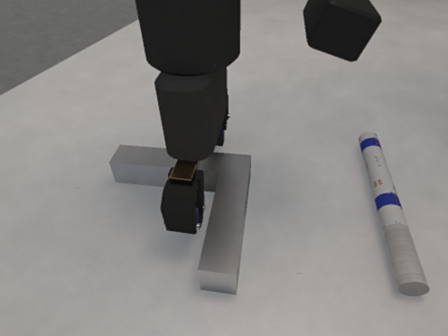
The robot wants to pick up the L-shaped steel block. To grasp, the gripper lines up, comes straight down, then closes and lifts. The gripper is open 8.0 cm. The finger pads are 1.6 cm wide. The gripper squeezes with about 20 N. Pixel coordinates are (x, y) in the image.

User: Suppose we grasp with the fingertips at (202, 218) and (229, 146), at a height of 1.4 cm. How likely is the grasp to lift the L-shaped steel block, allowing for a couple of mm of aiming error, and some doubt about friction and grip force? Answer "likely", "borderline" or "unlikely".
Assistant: borderline
